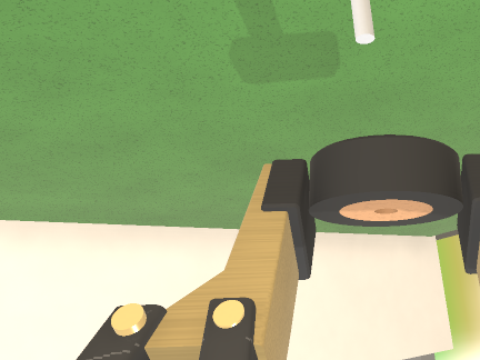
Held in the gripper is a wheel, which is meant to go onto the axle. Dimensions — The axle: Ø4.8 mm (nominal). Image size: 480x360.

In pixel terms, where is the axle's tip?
x=365, y=39
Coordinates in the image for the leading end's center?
x=384, y=160
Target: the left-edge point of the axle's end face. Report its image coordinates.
x=355, y=40
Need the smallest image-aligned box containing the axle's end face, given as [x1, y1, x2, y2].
[355, 33, 374, 44]
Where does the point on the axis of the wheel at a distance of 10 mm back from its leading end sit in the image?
x=386, y=203
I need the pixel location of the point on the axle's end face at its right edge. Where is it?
x=374, y=37
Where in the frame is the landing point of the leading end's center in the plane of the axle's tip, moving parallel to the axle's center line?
x=369, y=41
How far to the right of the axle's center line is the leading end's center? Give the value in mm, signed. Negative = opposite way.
0.9
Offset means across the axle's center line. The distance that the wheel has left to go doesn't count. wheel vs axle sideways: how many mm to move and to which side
0.9 mm, left
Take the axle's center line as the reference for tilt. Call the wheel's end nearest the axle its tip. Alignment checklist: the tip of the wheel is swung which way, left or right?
right
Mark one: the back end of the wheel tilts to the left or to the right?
left
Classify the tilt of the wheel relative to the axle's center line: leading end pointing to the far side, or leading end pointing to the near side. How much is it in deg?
Far side, 1°
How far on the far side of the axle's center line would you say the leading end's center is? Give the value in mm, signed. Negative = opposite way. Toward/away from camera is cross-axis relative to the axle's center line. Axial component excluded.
1.3
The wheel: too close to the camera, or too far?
Too far
